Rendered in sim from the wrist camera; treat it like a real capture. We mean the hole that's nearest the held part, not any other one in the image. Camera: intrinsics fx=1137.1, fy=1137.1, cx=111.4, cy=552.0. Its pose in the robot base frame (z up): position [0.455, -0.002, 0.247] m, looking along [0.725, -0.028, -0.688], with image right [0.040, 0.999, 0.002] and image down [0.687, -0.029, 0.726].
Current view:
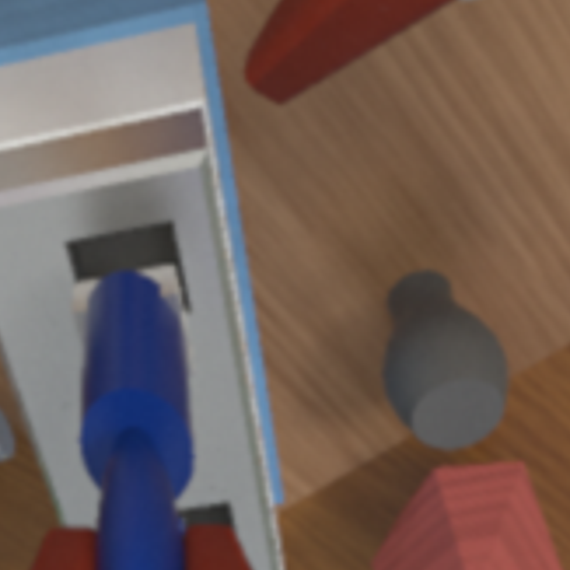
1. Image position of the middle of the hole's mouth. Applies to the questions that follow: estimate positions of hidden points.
[129, 278]
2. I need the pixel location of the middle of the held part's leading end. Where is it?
[133, 309]
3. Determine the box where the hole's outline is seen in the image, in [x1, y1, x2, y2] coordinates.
[70, 225, 186, 326]
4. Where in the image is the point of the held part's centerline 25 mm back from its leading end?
[136, 412]
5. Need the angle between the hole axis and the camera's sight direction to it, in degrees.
33.0
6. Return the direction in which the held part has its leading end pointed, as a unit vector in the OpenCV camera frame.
[0.00, -0.73, 0.69]
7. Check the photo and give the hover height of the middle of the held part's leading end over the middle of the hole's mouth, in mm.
12.0
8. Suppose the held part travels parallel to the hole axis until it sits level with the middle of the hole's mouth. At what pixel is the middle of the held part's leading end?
[132, 267]
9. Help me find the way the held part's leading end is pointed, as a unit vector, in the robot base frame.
[0.00, 0.00, -1.00]
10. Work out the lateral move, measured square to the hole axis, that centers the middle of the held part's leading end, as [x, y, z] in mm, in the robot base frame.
[2.1, -0.6, 0.0]
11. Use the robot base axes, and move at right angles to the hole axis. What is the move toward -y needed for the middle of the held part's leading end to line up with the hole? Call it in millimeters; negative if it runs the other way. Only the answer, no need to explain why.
0.6
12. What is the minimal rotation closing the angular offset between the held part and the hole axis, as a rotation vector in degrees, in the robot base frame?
[0, 0, 0]
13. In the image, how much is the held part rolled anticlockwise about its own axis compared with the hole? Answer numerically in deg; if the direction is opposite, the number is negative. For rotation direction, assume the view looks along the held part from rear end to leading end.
-0.1
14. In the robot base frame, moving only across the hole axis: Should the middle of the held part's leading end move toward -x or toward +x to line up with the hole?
+x
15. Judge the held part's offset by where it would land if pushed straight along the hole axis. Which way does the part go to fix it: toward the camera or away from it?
Away from the camera, 2.1 mm.
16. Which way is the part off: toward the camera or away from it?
Toward the camera, 2.1 mm.
